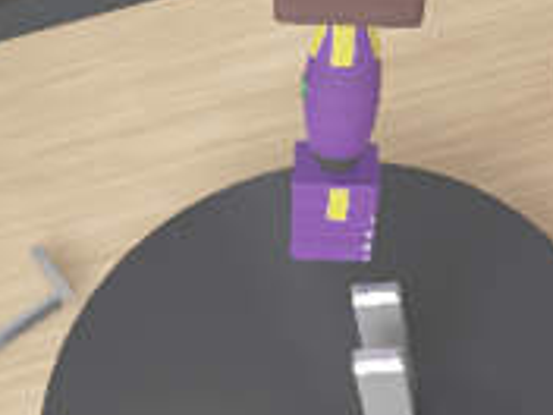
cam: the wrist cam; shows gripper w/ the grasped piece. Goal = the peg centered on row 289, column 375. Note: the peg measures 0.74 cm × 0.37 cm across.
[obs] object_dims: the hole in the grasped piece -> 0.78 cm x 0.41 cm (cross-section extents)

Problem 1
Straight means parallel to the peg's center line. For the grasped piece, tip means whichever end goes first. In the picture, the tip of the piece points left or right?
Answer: left
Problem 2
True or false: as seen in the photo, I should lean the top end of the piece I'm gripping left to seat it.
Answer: True
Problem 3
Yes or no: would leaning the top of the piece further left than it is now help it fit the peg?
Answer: yes
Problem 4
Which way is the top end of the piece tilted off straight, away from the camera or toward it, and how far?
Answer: Toward the camera, 2.2 degrees
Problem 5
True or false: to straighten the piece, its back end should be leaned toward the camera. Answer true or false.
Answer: false
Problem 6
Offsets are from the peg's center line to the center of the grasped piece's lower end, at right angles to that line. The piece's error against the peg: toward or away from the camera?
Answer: Away
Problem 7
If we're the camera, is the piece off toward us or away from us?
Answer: away from us
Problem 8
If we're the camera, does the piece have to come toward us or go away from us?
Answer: toward us
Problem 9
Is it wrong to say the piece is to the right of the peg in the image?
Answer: Yes
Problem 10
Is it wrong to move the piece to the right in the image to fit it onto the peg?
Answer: No
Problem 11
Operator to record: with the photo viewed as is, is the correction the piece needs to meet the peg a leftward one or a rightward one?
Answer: Rightward
